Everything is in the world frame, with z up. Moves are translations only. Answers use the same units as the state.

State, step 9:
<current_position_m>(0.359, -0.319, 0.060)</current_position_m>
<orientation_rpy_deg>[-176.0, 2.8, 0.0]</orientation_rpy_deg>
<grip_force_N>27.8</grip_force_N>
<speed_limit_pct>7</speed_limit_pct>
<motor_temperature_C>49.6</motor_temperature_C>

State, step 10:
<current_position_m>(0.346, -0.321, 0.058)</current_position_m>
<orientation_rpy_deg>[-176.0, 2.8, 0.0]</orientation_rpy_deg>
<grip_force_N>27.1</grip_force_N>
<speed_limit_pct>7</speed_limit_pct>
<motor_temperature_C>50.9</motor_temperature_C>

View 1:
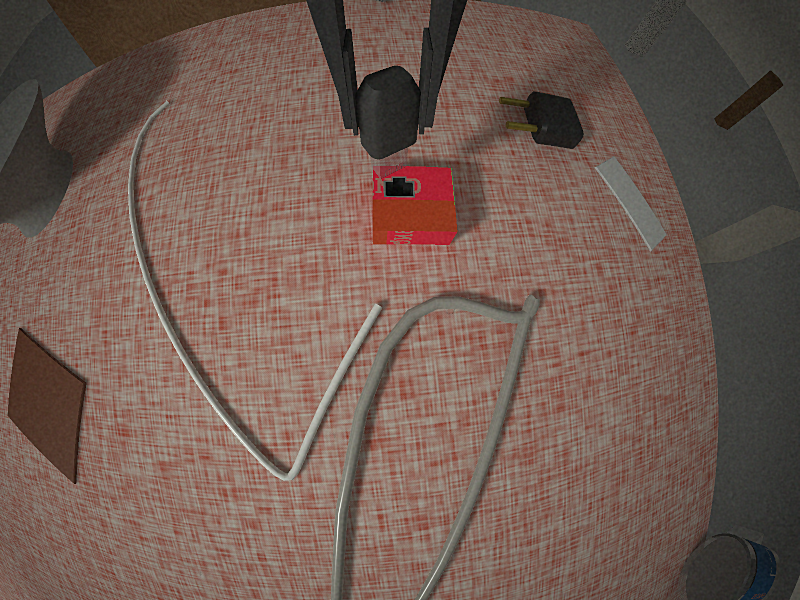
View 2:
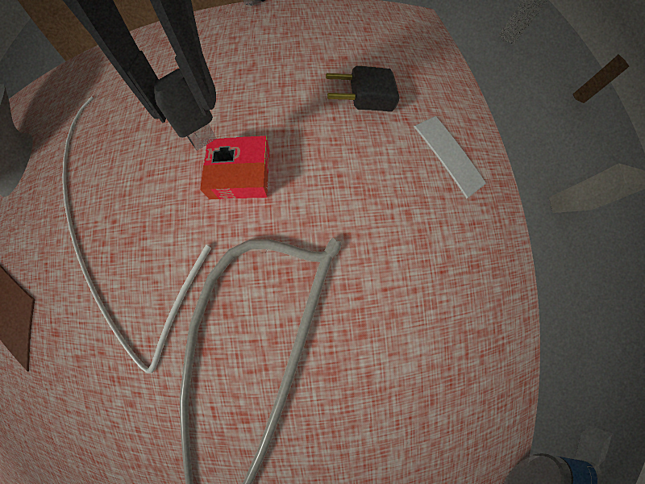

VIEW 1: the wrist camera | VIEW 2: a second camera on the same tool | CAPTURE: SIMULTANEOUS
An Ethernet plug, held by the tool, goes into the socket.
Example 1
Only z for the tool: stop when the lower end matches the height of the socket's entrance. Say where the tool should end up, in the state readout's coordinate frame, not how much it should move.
(0.346, -0.321, 0.040)
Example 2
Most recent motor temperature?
50.9 C
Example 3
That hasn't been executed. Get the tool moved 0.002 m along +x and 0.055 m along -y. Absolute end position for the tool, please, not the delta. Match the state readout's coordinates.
(0.348, -0.376, 0.058)
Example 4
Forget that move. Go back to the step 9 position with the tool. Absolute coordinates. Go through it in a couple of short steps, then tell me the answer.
Now at (0.346, -0.321, 0.058)
Move by (0.013, 0.002, 0.002)
x: 0.346 + 0.013 = 0.359
y: -0.321 + 0.002 = -0.319
z: 0.058 + 0.002 = 0.060
Answer: (0.359, -0.319, 0.060)
